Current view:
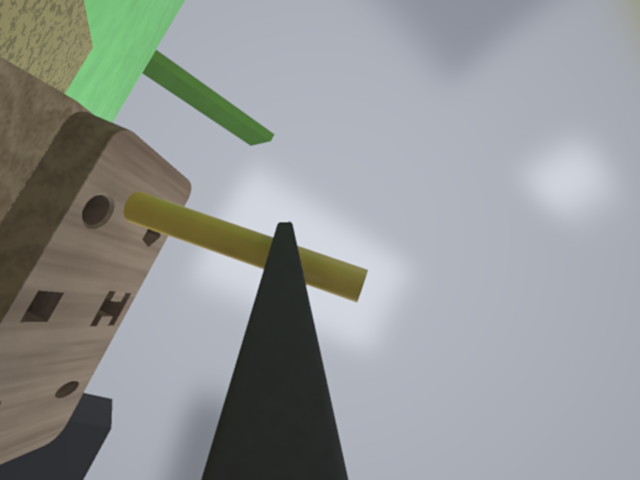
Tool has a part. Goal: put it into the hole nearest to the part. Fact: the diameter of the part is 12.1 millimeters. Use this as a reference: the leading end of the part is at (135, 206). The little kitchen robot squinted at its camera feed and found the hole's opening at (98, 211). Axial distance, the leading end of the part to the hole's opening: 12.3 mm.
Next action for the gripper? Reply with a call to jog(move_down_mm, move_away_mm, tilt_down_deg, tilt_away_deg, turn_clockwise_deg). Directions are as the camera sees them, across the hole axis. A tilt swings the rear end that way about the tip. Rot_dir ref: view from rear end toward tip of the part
jog(7.2, -0.1, 5, -1, 0)

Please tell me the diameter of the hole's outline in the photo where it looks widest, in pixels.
34

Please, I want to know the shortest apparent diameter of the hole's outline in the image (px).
23

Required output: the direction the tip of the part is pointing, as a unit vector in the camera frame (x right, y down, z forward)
[-0.94, -0.32, 0.13]

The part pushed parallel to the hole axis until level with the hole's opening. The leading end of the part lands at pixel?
(108, 194)

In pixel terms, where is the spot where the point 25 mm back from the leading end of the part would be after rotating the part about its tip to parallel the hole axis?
(192, 233)
